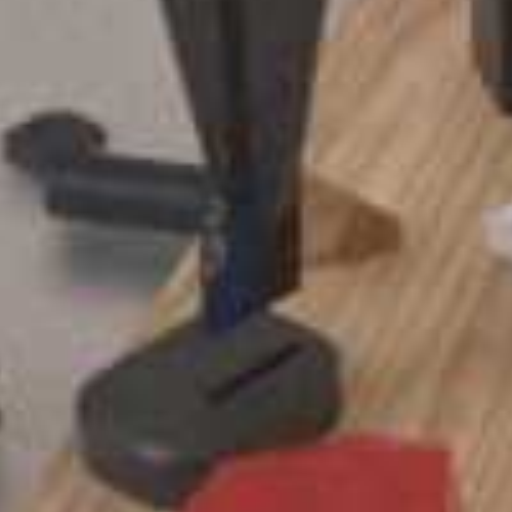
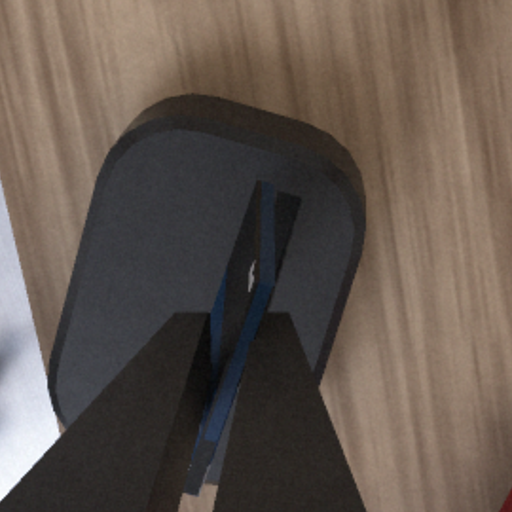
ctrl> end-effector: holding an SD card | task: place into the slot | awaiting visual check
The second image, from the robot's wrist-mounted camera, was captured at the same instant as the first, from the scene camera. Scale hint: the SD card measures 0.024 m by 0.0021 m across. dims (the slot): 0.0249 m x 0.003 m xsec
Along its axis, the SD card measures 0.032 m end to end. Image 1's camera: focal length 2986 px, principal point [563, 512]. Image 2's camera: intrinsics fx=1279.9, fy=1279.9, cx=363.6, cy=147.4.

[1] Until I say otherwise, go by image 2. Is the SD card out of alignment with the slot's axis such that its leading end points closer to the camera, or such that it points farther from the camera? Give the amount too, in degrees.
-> closer, 0.1 deg
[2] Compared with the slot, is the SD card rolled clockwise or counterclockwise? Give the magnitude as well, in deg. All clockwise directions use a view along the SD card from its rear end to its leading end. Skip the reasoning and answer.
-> clockwise, 2.7 deg
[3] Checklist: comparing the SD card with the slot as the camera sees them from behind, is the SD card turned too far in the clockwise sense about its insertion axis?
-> Yes
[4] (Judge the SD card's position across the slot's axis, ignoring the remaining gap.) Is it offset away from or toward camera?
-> Toward
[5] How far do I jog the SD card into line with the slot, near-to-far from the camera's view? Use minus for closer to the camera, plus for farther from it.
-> +4.4 mm
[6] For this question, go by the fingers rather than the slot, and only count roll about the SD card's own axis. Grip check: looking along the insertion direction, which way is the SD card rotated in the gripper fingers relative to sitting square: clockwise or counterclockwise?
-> Clockwise
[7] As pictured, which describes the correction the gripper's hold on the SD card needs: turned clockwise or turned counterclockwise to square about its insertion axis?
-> It needs to be turned counterclockwise.
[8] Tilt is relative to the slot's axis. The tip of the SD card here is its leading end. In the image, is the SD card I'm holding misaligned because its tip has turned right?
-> No
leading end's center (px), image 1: [252, 313]
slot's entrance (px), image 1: [255, 371]
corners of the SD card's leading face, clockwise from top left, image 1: [201, 336], [294, 285], [302, 289], [209, 341]
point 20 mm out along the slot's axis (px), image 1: [249, 284]
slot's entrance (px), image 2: [263, 283]
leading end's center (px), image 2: [234, 270]
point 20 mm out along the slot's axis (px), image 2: [250, 346]
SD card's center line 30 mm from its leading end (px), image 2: [226, 382]
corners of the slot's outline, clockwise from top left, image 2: [279, 192], [301, 198], [249, 370], [227, 364]
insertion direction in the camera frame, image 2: [0.00, -0.26, 0.97]
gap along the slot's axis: 9.5 mm
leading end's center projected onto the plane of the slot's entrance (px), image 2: [241, 244]
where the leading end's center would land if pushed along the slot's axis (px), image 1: [255, 353]
